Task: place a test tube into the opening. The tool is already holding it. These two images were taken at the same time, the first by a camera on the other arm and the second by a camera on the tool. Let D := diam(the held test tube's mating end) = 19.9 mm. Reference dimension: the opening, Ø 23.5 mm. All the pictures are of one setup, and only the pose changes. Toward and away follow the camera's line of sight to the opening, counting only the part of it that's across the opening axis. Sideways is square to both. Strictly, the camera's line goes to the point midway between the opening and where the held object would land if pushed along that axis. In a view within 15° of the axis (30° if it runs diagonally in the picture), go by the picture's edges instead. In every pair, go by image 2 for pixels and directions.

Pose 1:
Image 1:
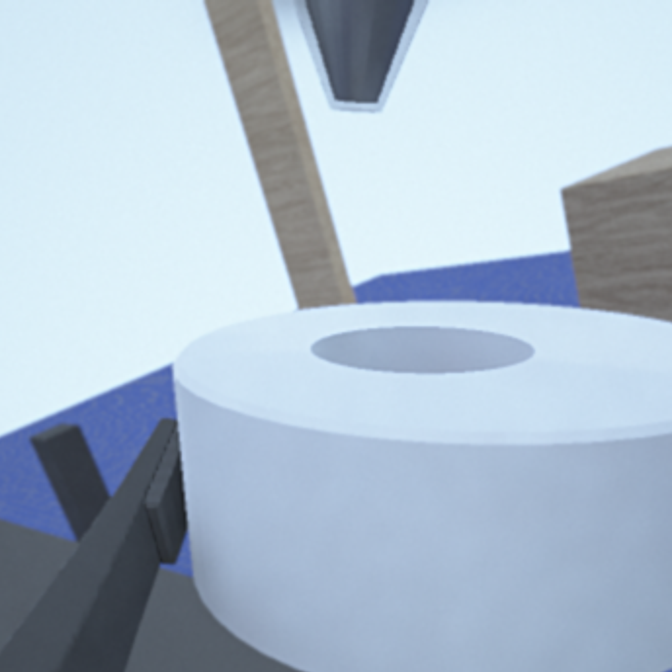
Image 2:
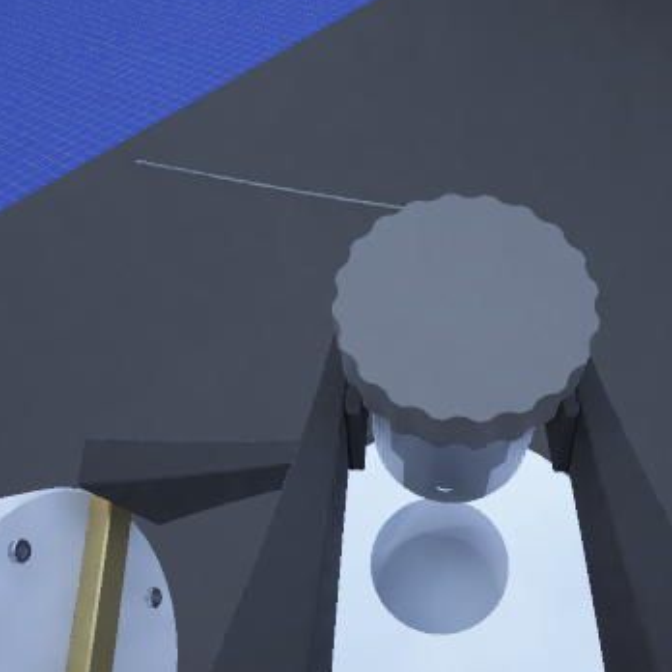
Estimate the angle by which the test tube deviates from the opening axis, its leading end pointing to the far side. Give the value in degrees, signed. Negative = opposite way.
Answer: 2

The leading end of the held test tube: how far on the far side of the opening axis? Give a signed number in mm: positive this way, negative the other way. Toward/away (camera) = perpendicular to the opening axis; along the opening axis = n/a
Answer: 7
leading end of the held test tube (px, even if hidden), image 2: (445, 474)
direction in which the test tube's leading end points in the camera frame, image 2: [0.02, 0.45, 0.89]

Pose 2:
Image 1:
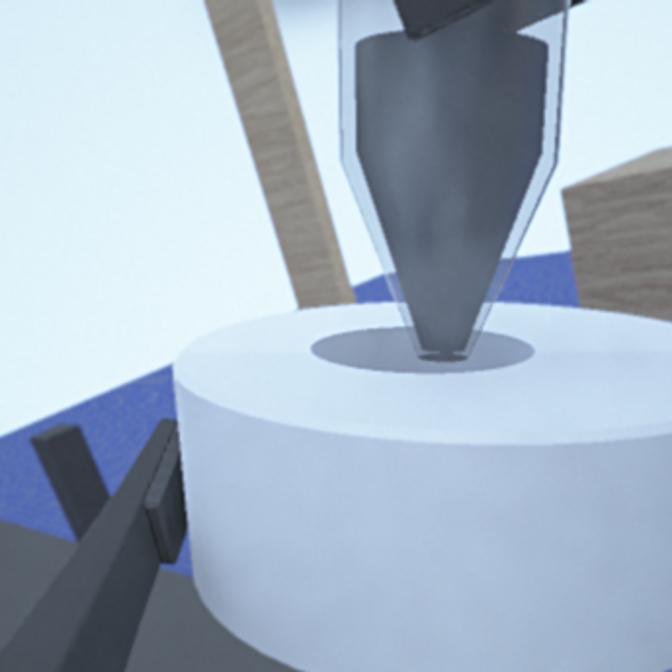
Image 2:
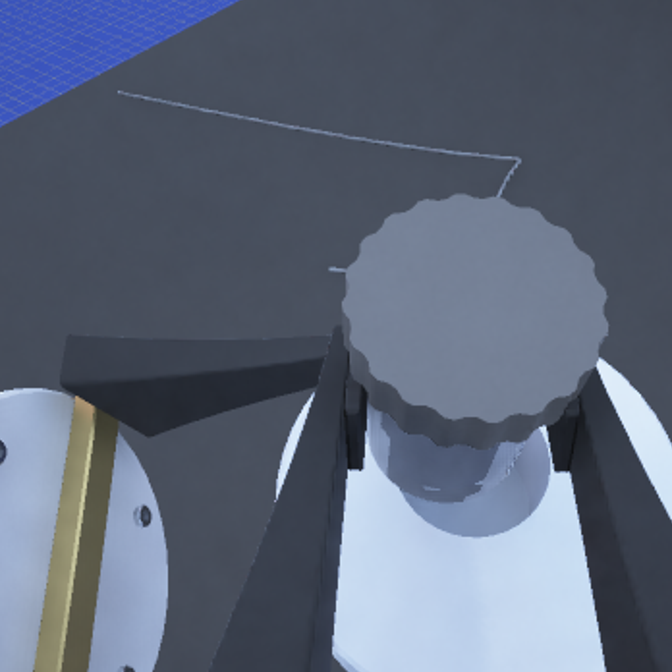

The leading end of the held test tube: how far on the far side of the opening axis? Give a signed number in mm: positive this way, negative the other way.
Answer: -3
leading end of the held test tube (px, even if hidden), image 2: (432, 474)
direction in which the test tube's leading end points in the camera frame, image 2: [-0.04, 0.45, 0.89]

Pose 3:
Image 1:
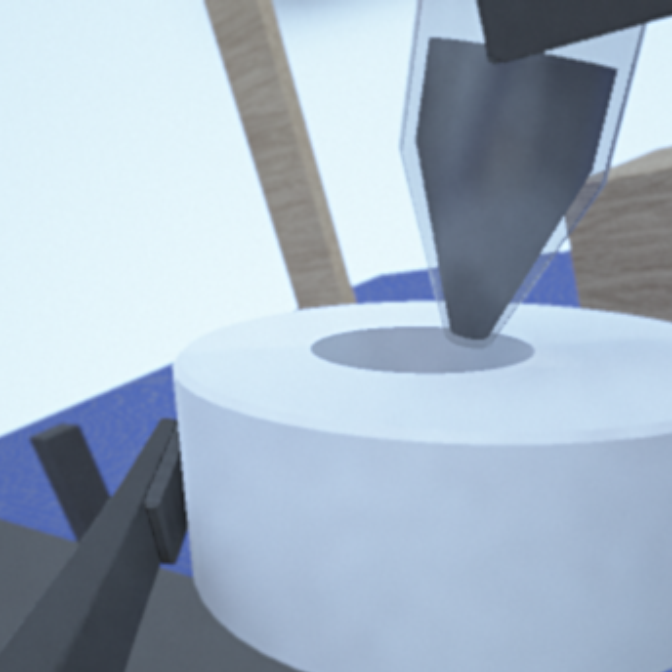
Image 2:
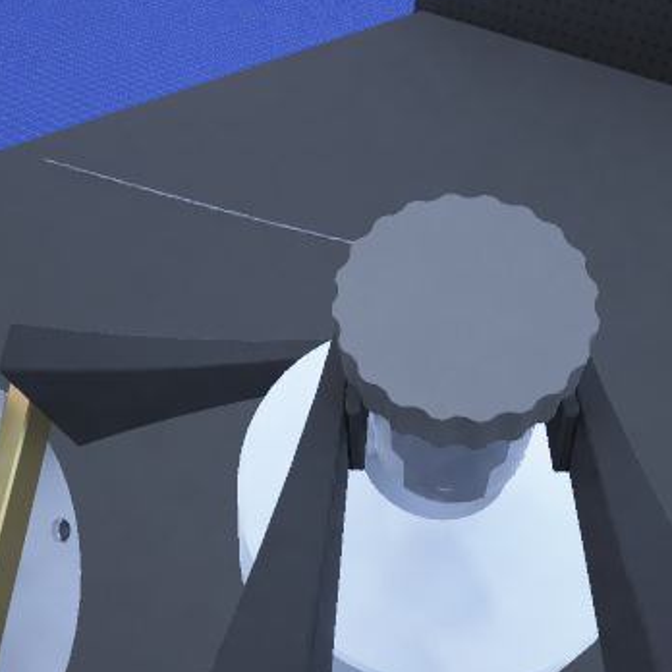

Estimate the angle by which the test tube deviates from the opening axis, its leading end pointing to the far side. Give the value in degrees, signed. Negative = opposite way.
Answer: 11

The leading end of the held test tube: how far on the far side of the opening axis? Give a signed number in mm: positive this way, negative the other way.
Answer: -4
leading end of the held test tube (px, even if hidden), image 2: (445, 474)
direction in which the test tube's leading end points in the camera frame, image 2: [0.02, 0.45, 0.89]

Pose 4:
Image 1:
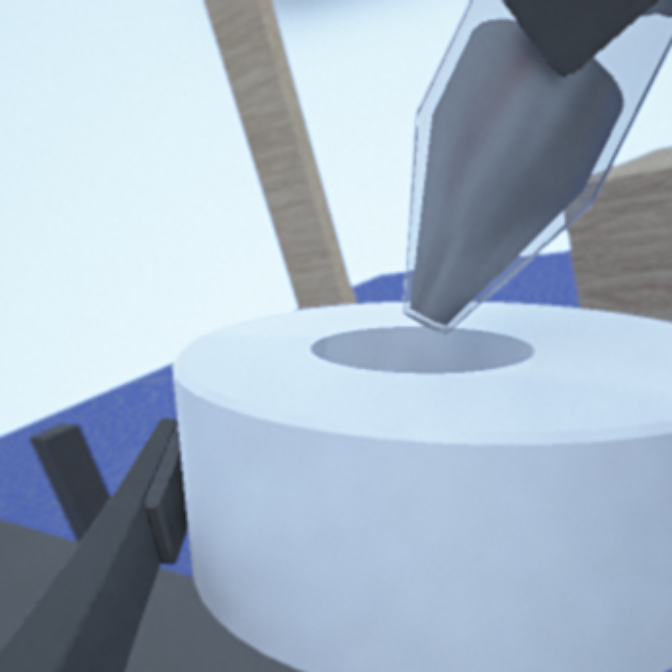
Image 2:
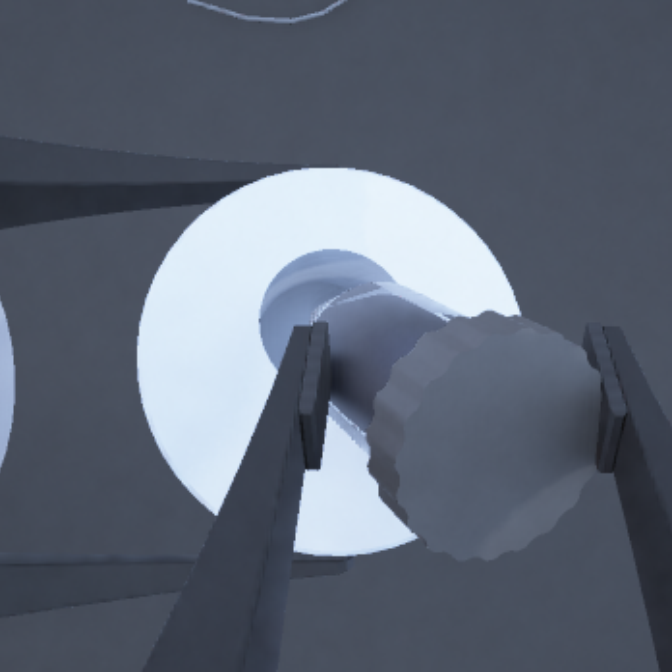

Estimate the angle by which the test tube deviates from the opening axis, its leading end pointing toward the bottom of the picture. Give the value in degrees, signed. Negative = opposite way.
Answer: -25

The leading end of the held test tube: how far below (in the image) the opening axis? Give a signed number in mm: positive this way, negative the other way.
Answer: 0
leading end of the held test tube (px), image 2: (324, 320)
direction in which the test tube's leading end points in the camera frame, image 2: [-0.44, -0.31, 0.84]
